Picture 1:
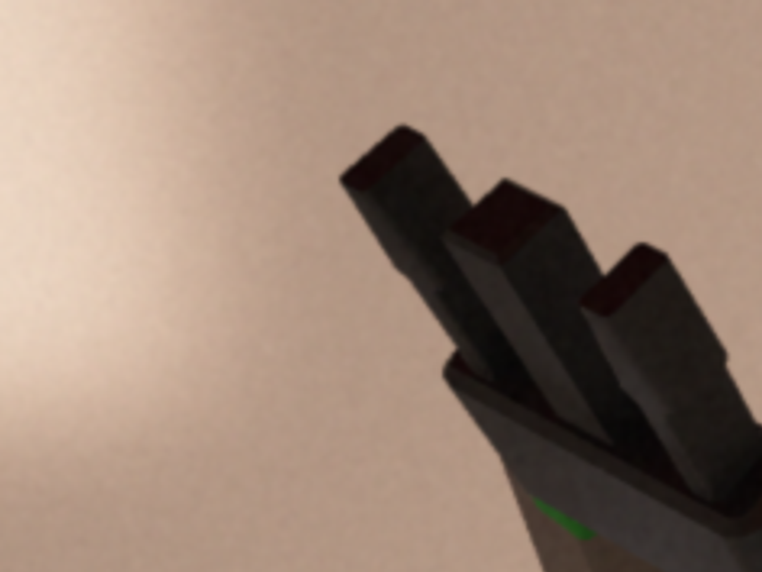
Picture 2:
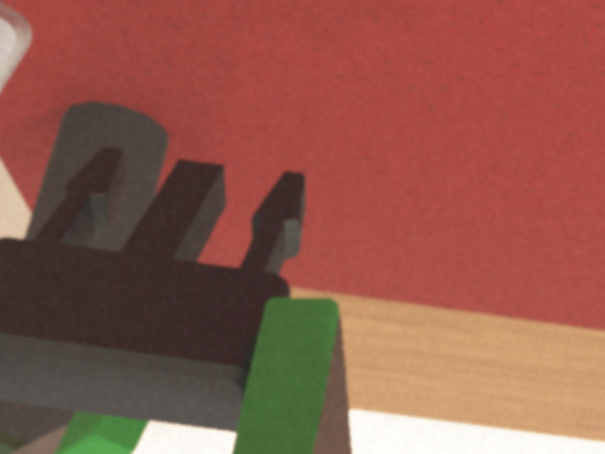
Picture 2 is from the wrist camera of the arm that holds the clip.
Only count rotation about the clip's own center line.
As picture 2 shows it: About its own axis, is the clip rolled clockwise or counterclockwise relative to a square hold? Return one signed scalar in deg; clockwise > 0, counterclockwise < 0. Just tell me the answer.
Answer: 5

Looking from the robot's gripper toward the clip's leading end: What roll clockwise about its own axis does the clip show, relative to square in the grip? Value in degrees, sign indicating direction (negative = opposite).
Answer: 5

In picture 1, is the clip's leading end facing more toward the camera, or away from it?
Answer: Toward

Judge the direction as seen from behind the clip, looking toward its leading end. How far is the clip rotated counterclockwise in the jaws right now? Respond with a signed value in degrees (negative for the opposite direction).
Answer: -5
